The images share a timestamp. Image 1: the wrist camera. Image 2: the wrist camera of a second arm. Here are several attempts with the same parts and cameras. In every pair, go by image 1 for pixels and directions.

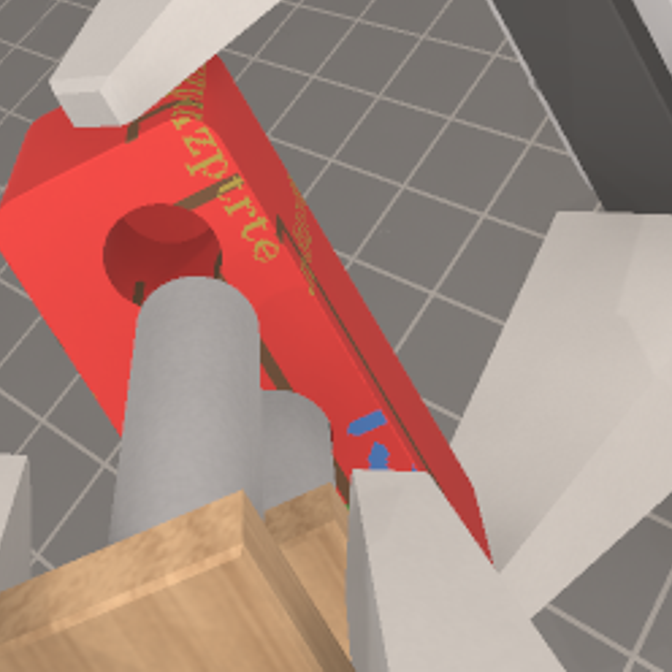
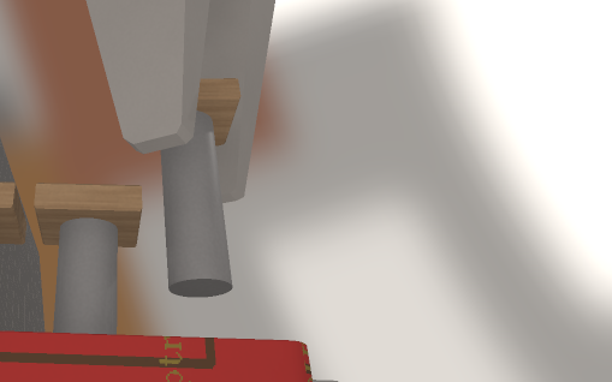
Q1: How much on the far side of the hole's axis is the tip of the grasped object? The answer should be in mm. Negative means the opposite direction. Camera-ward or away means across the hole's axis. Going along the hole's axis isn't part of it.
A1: 1.3

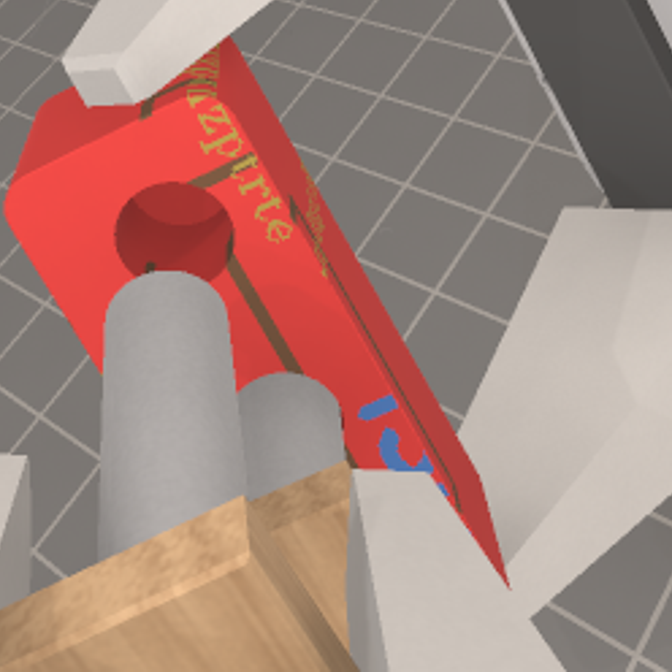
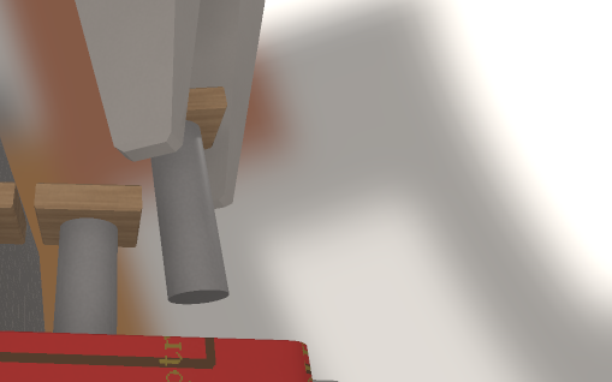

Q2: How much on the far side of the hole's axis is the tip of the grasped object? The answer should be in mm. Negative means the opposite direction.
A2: 4.0

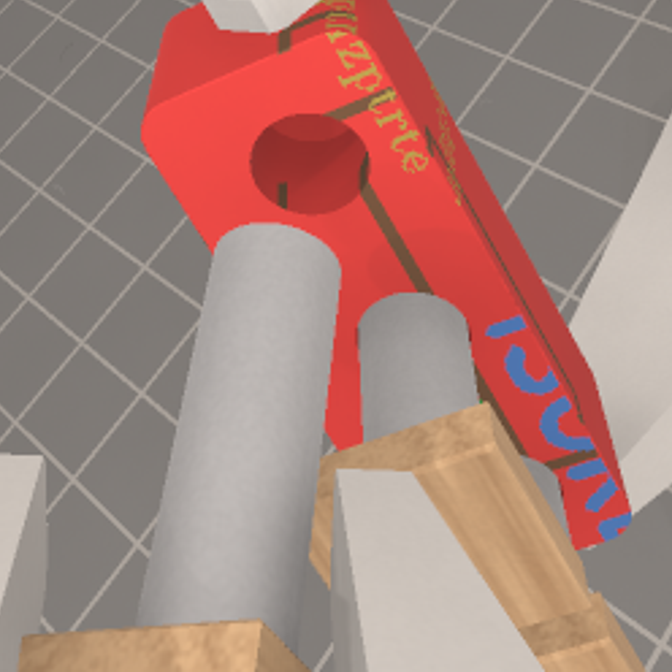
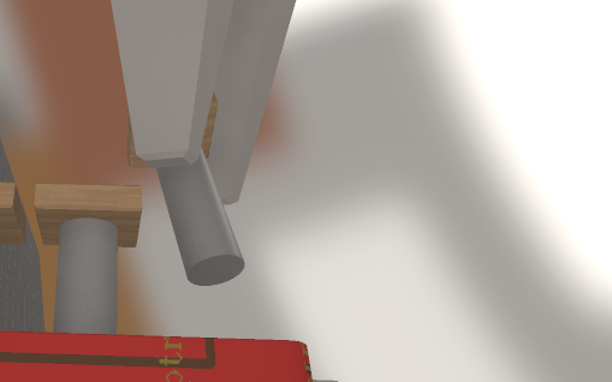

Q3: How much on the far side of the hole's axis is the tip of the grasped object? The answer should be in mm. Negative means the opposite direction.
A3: 0.4
